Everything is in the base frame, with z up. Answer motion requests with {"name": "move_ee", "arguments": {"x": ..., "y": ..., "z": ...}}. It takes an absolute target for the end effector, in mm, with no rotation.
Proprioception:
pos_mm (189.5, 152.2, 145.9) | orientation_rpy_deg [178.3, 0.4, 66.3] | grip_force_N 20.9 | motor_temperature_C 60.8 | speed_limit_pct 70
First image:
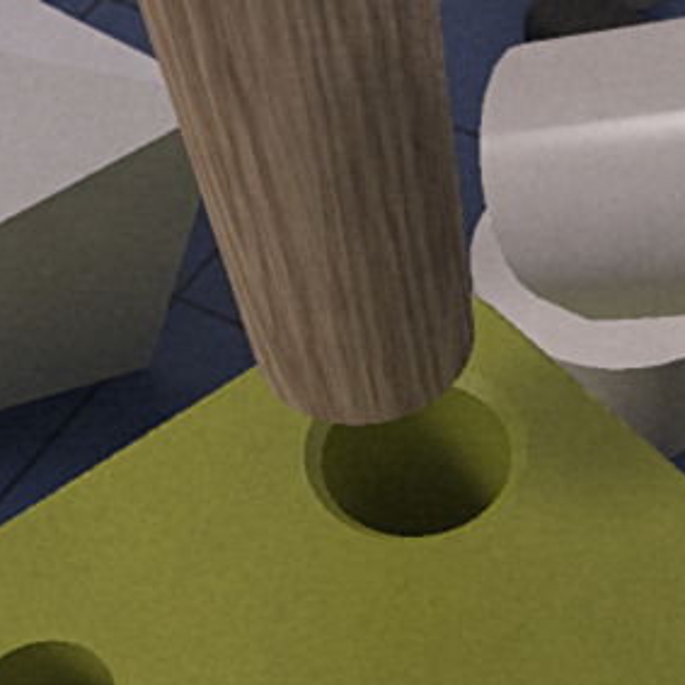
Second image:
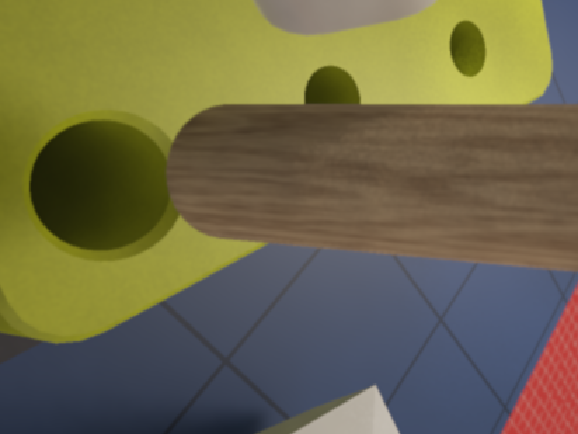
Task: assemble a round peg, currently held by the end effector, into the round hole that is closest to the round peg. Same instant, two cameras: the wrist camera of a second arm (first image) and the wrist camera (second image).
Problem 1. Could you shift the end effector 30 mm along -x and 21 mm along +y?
{"name": "move_ee", "arguments": {"x": 159.5, "y": 173.2, "z": 145.9}}
